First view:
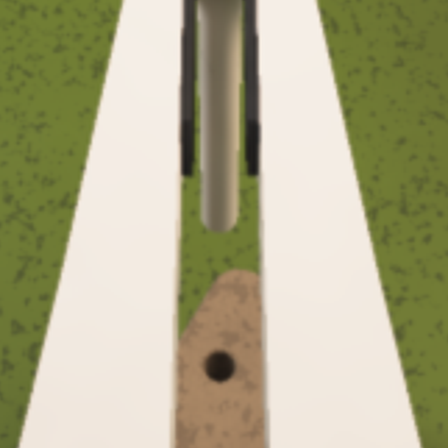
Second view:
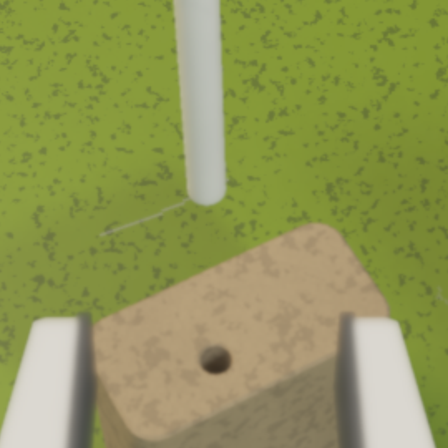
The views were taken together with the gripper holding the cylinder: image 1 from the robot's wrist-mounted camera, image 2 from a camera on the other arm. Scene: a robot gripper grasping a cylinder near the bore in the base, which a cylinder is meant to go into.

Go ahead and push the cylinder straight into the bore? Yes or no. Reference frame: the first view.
Yes. It's lined up and straight, so slide it straight in.
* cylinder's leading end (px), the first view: (219, 216)
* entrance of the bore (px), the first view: (219, 365)
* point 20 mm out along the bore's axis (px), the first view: (219, 305)
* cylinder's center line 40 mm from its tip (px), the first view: (219, 23)
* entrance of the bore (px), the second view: (215, 359)
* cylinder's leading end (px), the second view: (206, 189)
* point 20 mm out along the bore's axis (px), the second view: (212, 290)
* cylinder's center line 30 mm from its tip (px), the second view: (198, 28)
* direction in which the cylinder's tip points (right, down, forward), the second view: [0.03, 0.50, 0.87]
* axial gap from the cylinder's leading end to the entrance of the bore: 44.7 mm
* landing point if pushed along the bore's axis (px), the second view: (215, 359)
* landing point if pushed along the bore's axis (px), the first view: (219, 365)
